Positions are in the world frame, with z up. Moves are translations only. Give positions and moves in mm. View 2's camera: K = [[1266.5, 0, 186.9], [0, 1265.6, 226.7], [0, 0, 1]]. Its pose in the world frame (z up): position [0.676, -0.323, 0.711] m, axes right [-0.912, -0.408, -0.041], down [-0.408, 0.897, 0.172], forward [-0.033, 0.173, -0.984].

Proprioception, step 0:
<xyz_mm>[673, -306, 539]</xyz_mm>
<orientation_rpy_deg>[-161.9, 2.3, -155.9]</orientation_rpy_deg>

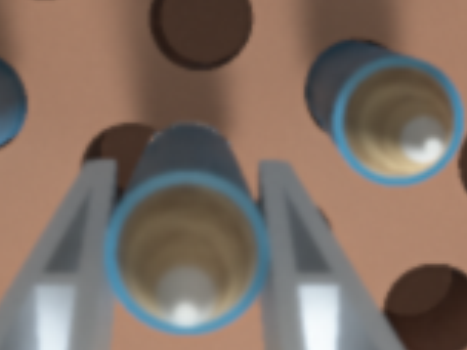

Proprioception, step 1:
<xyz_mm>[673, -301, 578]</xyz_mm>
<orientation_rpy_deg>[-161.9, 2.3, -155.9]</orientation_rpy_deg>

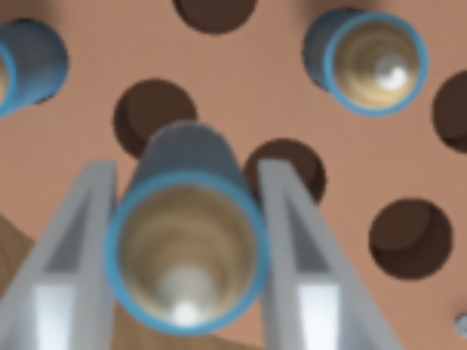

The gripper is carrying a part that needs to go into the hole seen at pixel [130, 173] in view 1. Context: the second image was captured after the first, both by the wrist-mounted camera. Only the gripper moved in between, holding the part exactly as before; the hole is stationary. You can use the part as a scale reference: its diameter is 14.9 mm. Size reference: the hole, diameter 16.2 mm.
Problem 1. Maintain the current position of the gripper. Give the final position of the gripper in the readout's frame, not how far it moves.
[673, -301, 578]
